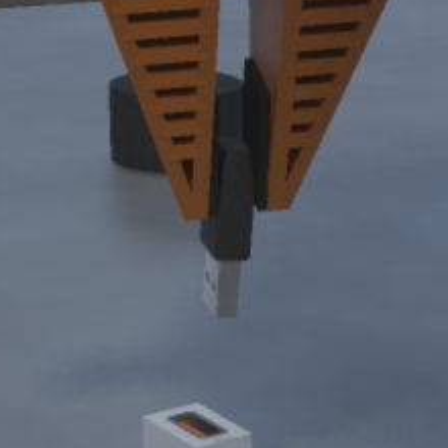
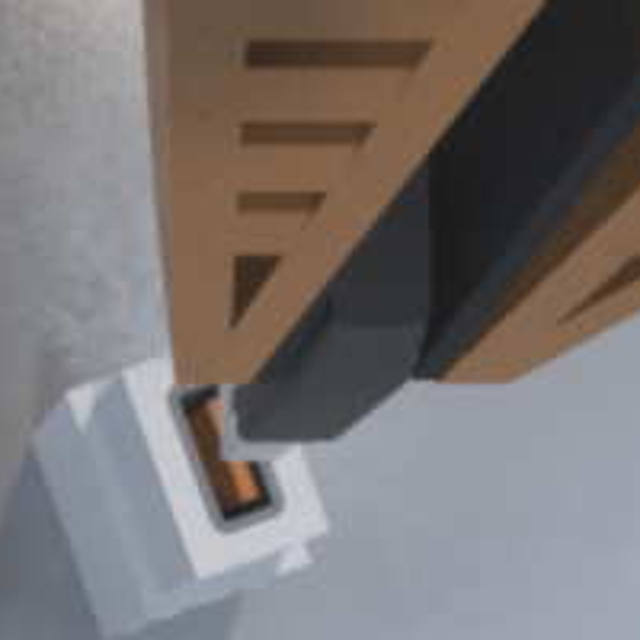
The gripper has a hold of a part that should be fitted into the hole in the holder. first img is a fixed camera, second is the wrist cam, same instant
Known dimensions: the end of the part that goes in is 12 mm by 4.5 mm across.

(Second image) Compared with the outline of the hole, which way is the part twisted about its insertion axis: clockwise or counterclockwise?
It's twisted clockwise.
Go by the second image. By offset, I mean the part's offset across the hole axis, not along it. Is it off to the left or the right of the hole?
left
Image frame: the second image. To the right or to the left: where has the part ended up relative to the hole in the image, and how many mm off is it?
To the left, 4.9 mm
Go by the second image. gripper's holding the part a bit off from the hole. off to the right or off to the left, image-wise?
to the left
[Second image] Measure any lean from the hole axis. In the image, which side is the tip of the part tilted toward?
Right
